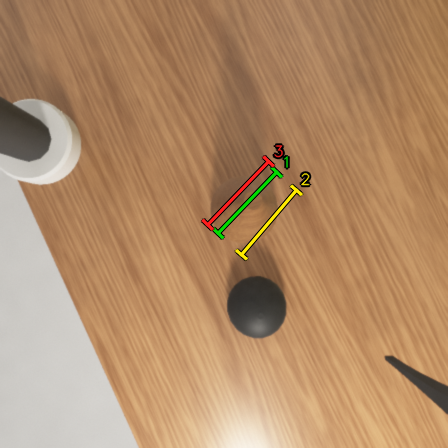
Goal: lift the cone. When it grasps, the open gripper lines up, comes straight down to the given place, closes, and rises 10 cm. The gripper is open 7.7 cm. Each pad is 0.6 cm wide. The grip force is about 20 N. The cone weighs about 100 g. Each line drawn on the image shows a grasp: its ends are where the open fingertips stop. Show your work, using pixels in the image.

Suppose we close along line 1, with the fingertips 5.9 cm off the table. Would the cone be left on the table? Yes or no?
Open fingertips: [218, 233] and [276, 172]
Way in: clear.
The fingers overlap it by 2.9 cm from their tips.
Width at the pads: 3.4 cm
Once gripped, the pads press on it about 20° from head-on.
Weight: about 100 g
Center of mass: [246, 207], 0.2 cm horizontally from the middle of where it's gripped
The pads can hold that.
Answer: No
